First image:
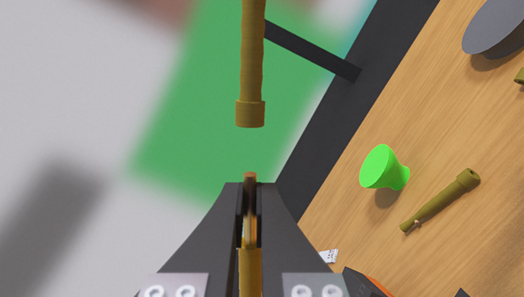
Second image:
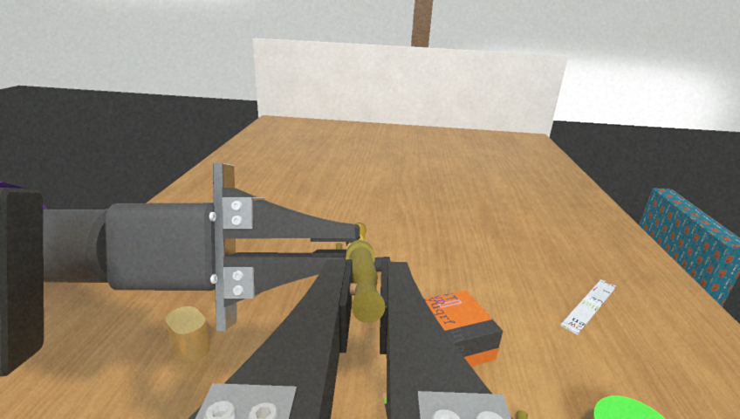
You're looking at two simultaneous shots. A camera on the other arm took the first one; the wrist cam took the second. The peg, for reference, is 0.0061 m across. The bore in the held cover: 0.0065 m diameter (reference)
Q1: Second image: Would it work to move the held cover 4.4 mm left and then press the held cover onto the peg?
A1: Not yet. Tilt the held cover's rear end 2.9° left and 2.0° up in the image, pivoting on its leading end. Then make that move, and slide it straight on.
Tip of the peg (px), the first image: (250, 174)
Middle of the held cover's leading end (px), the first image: (249, 125)
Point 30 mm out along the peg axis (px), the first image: (249, 107)
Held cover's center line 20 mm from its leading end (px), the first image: (251, 78)
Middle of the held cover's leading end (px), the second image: (359, 253)
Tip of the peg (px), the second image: (352, 248)
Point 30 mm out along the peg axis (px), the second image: (349, 256)
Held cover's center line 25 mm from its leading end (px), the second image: (361, 263)
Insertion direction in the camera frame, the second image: [0.00, -0.03, 1.00]
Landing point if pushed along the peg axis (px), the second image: (360, 248)
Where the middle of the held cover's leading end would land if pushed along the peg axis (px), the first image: (249, 170)
